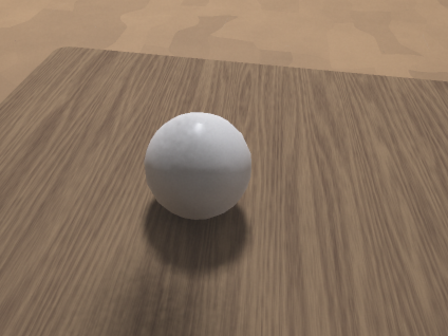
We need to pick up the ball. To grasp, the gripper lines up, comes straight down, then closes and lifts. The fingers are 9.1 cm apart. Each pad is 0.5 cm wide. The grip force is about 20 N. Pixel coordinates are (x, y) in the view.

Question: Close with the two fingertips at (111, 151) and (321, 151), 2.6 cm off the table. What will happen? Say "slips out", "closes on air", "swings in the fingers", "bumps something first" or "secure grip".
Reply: secure grip
